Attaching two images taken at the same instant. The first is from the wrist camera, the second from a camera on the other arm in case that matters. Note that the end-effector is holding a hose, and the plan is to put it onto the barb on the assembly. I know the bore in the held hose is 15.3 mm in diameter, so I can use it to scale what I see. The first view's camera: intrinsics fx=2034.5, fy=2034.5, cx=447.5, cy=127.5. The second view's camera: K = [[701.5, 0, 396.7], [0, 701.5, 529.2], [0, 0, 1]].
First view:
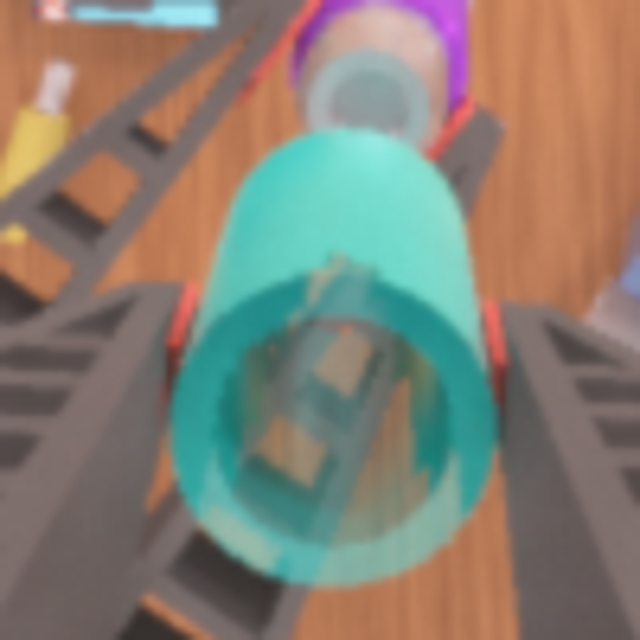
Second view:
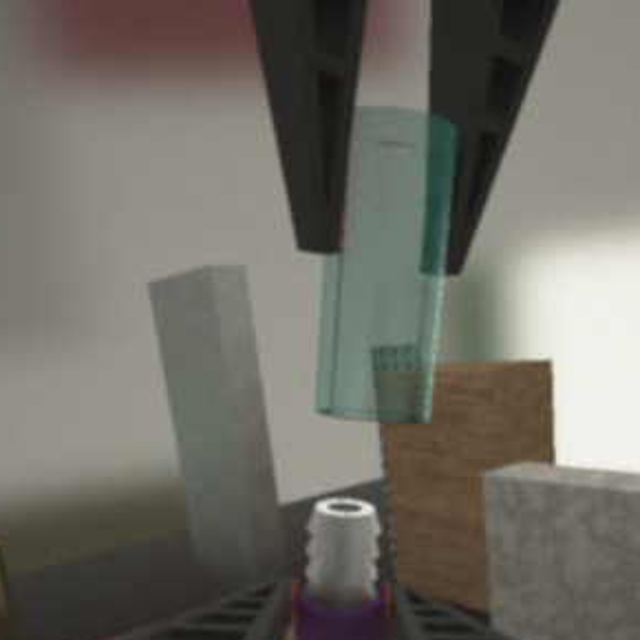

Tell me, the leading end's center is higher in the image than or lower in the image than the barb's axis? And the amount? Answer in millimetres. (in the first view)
Lower, 8 mm
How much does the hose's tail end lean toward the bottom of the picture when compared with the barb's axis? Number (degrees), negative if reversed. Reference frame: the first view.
-1
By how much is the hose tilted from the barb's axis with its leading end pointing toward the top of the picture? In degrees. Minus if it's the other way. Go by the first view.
-1
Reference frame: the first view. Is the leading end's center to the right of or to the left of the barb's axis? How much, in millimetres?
Left, 1 mm
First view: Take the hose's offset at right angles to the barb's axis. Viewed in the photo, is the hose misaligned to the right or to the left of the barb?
Left
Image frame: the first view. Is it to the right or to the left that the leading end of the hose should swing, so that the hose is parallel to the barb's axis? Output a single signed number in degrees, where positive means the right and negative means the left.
3
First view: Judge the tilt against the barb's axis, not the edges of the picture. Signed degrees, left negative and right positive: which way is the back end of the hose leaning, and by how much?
+3°
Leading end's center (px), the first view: (344, 246)
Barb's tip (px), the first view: (369, 108)
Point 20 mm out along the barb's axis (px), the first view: (357, 157)
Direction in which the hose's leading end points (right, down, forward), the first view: [-0.03, -0.19, 0.98]
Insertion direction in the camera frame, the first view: [0.01, -0.21, 0.98]
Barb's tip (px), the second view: (345, 507)
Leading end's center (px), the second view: (371, 415)
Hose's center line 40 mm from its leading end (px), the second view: (391, 177)
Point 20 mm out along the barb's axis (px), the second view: (350, 406)
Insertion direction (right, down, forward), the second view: [-0.07, 0.95, 0.29]
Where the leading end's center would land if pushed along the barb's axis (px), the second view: (365, 518)
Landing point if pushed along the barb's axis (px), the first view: (357, 190)
